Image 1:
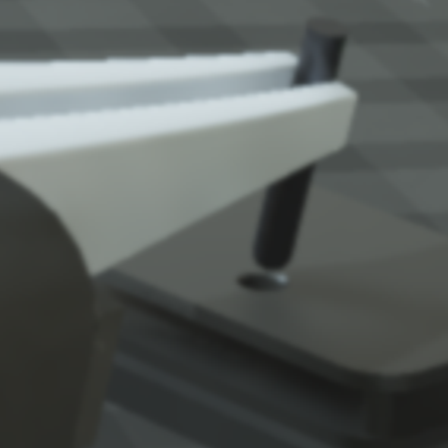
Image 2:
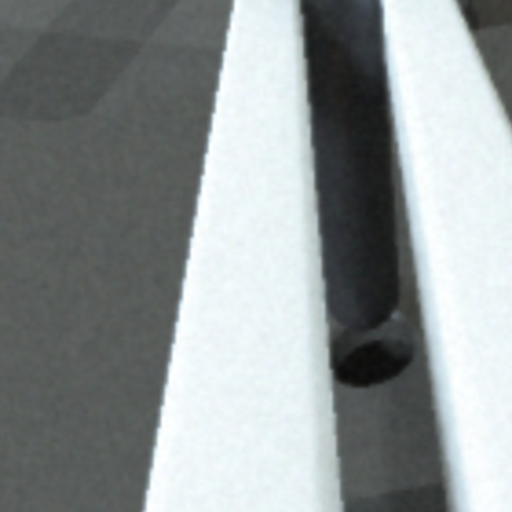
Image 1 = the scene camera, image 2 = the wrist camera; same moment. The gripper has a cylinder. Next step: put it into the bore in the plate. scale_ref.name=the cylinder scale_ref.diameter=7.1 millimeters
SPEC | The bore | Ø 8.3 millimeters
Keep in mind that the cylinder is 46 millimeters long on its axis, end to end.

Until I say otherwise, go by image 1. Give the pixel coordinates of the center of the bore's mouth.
(262, 281)
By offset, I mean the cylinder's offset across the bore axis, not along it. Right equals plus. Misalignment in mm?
1 mm
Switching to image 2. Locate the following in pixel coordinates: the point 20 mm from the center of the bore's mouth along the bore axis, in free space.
(313, 171)
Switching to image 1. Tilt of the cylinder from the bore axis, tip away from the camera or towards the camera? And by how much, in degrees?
Away, 7.5°
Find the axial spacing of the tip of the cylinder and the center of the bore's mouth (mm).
2 mm
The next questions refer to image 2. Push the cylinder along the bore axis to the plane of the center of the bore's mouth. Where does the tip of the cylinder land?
(368, 337)
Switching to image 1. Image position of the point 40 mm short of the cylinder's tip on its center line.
(319, 58)
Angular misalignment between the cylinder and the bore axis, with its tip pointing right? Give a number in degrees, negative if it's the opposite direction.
-8.4
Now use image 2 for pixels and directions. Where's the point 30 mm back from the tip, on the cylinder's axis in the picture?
(343, 39)
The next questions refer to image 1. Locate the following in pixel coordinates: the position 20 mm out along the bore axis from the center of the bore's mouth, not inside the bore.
(270, 170)
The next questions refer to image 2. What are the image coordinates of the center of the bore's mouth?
(370, 347)
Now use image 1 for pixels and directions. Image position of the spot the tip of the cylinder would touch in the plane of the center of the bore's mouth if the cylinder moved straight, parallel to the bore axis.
(267, 280)
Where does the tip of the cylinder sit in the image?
(268, 268)
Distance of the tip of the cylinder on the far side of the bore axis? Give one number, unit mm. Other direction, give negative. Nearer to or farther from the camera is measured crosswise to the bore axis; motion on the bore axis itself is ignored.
1
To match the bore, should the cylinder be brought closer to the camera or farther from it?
Closer
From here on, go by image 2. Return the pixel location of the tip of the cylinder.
(362, 319)
